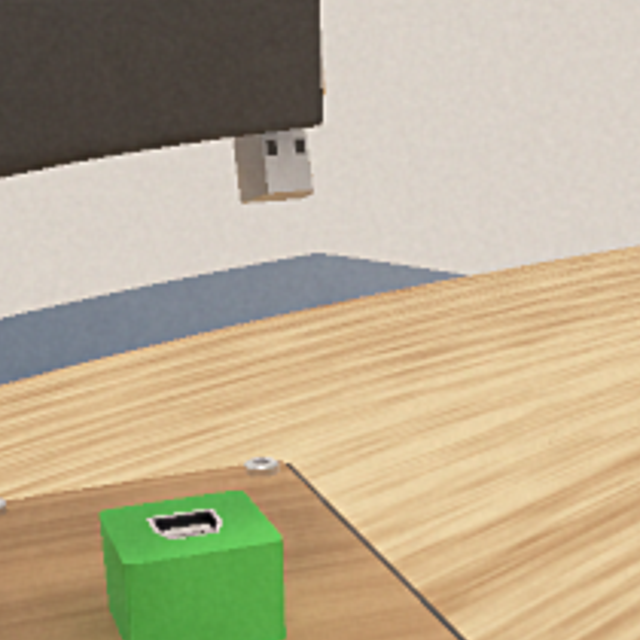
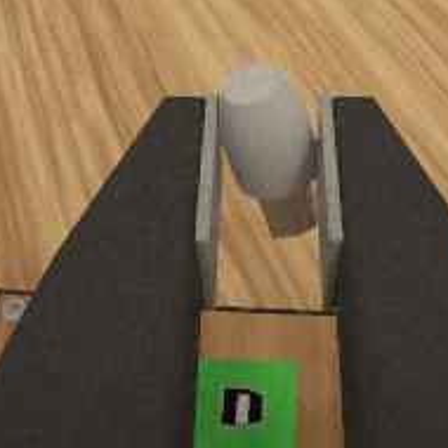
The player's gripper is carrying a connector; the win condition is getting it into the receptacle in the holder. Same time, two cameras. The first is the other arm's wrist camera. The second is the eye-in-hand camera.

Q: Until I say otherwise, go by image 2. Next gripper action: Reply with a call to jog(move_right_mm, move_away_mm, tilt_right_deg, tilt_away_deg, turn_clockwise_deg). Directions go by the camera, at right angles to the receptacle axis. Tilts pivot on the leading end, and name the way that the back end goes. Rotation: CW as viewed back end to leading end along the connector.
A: jog(-9.4, -11.6, 13, 0, 3)

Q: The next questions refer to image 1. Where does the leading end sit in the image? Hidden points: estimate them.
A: (280, 197)

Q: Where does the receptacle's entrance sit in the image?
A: (187, 524)

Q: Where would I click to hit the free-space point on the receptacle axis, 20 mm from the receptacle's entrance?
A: (177, 383)

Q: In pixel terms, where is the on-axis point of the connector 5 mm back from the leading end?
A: (276, 157)

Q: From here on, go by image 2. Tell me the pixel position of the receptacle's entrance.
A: (242, 407)

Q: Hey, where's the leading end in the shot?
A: (295, 217)

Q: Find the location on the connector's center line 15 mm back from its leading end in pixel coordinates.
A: (273, 153)

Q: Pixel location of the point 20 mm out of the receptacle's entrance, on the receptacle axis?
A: (239, 356)

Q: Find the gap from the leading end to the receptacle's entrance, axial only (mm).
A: 44.4

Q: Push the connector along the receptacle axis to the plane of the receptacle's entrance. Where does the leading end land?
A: (289, 356)

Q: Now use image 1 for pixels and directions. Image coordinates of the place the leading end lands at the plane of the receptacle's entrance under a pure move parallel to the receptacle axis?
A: (291, 534)

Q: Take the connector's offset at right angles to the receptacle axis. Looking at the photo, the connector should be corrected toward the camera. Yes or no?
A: No

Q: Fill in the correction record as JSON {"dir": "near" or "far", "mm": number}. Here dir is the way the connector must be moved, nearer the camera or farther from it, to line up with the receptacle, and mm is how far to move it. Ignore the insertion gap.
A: {"dir": "far", "mm": 5.4}
